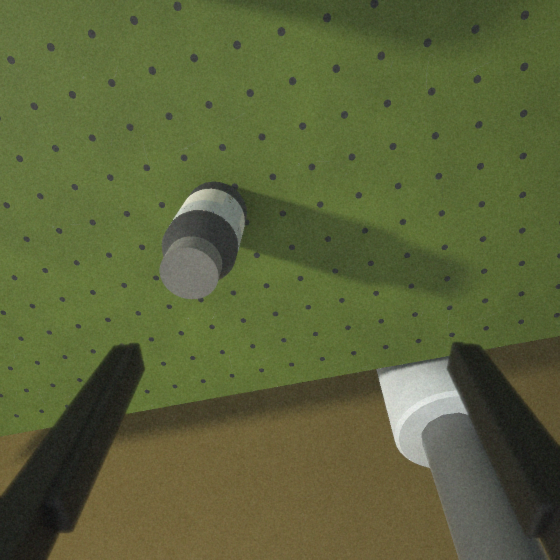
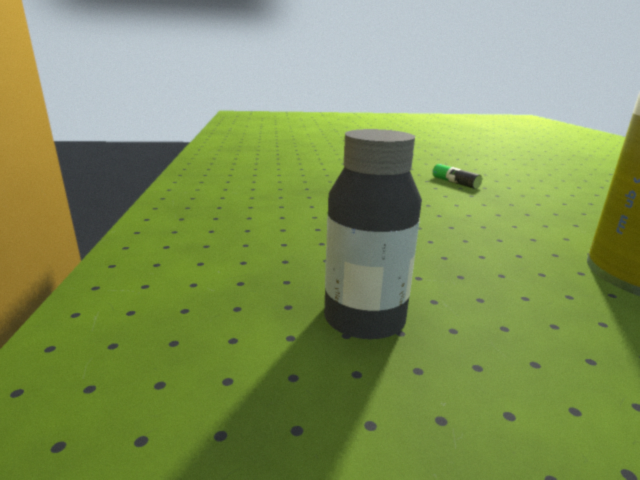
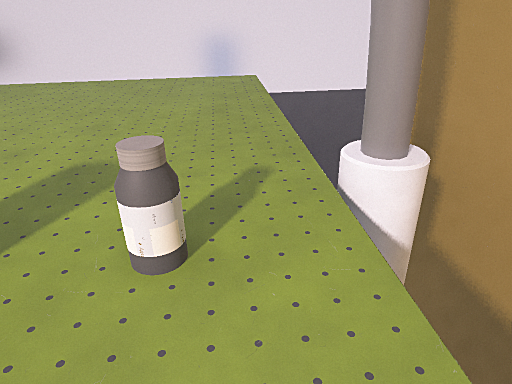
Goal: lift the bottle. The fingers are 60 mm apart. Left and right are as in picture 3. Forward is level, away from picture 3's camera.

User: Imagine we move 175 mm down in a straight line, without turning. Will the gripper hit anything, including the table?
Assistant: No
